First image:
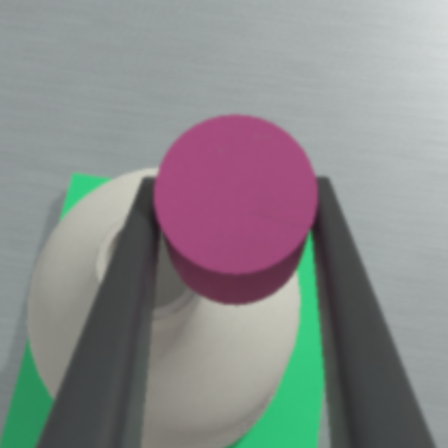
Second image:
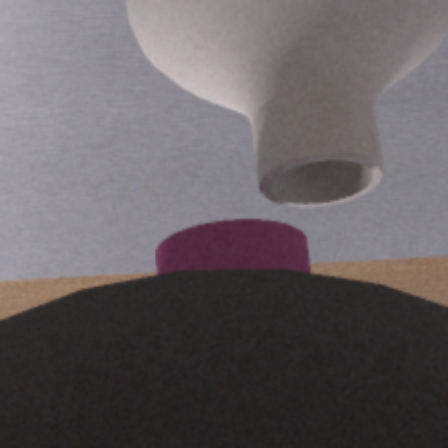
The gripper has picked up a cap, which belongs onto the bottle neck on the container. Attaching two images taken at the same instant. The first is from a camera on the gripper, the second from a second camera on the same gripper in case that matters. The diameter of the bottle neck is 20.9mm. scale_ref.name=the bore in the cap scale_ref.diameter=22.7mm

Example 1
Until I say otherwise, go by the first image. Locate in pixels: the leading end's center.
[235, 232]
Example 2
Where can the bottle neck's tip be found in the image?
[150, 261]
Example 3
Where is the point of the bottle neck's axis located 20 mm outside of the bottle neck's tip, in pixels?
[140, 233]
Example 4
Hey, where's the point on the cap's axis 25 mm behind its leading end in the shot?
[235, 190]
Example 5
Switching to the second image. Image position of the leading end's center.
[231, 247]
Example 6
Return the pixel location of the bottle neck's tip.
[321, 183]
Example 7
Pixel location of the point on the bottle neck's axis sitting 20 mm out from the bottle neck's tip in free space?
[336, 298]
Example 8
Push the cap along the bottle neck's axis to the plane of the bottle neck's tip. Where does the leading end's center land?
[227, 200]
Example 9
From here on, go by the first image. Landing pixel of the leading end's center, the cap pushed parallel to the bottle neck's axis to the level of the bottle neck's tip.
[235, 244]
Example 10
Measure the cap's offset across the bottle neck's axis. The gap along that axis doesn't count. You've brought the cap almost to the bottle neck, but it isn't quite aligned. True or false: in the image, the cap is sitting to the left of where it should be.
False
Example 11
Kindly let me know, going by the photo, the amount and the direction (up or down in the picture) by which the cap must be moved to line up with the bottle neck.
Down, 3 mm
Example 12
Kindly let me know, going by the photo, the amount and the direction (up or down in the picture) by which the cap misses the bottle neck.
Up, 3 mm
